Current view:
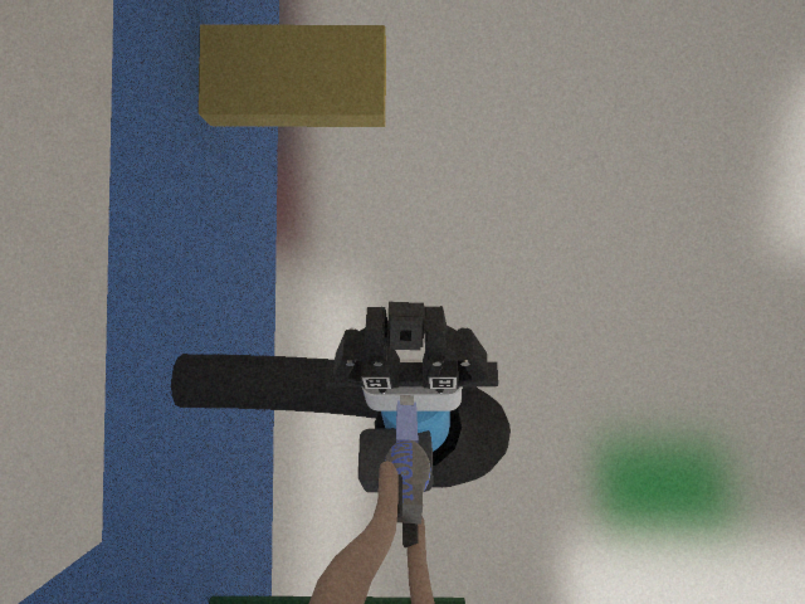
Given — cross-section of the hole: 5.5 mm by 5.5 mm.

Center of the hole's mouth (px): (405, 335)
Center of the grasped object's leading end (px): (406, 400)
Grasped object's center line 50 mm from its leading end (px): (407, 479)
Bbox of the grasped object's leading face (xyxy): [399, 394, 413, 407]
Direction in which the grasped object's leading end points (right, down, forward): [0.00, -0.34, 0.94]
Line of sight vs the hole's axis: 23 degrees
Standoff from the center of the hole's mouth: 62 mm
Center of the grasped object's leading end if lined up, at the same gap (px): (406, 397)
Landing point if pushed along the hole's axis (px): (405, 338)
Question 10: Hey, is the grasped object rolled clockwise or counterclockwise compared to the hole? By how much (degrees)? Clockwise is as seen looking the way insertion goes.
Unclear from this view: somewhere between 18 degrees clockwise and 12 degrees counterclockwise. I'd look again from closer, or from another side.
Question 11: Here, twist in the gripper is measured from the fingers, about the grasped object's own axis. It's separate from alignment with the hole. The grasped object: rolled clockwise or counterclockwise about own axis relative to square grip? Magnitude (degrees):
Unclear from this view: probably between 42 degrees clockwise and 11 degrees clockwise. I'd look again from closer, or from another side.
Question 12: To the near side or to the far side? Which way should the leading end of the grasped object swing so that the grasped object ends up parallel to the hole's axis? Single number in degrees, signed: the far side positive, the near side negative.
0
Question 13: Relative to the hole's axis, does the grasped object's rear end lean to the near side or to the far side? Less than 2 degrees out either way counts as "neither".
neither
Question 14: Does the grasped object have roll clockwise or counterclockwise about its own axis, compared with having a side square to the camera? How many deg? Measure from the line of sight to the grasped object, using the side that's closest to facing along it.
Can't tell exactly from this view: somewhere between 12 degrees clockwise and 18 degrees counterclockwise. I'd look again from closer, or from another side.
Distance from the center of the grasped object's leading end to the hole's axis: 2 mm
